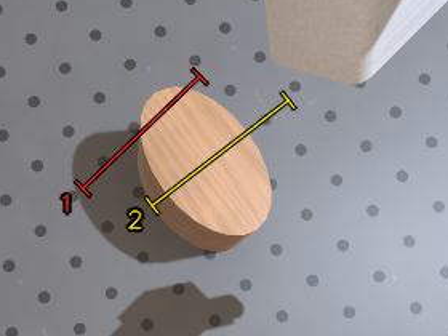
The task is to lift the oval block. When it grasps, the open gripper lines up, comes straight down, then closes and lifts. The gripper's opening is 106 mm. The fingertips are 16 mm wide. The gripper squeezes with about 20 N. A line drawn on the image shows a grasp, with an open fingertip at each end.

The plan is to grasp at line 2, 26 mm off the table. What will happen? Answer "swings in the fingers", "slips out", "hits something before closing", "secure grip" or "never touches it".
secure grip
